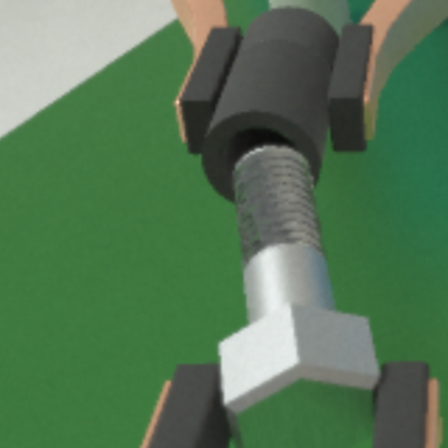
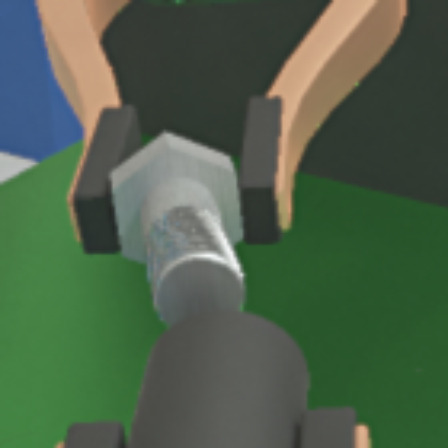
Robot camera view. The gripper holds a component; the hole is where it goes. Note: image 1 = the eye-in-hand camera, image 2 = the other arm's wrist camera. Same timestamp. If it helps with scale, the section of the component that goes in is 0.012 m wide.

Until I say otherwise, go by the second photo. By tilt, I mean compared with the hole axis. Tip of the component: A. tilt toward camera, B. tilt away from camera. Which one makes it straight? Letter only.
B
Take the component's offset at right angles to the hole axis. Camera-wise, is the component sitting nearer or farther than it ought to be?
nearer
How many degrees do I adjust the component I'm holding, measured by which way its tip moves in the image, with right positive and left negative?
-10°
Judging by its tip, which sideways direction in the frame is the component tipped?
Right
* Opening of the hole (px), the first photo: (260, 163)
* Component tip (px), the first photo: (271, 173)
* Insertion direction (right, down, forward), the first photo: [0.03, -0.54, 0.84]
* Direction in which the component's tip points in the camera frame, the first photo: [-0.20, -0.66, 0.72]
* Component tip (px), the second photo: (200, 297)
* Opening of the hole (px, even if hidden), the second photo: (227, 377)
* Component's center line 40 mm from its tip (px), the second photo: (176, 205)
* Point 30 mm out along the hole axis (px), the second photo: (246, 250)
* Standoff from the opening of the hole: 10.8 mm
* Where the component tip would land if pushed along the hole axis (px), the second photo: (190, 346)
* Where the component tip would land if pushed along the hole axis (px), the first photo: (281, 137)
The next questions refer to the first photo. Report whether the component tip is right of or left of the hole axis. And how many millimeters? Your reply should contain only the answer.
Right, 2.0 mm
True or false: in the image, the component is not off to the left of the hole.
True
